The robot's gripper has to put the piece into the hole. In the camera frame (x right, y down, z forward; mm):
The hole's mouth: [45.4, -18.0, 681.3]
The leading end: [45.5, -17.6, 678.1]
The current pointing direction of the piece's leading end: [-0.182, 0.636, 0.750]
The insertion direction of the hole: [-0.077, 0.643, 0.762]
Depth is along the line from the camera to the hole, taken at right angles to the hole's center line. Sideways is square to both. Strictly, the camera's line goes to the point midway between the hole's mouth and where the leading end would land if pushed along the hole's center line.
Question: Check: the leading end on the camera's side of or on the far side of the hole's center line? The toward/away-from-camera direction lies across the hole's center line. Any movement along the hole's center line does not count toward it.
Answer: camera's side

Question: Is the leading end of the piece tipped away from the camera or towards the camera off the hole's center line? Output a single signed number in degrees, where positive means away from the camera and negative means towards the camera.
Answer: -1.3

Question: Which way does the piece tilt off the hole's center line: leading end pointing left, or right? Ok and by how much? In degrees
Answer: left, 5.9°
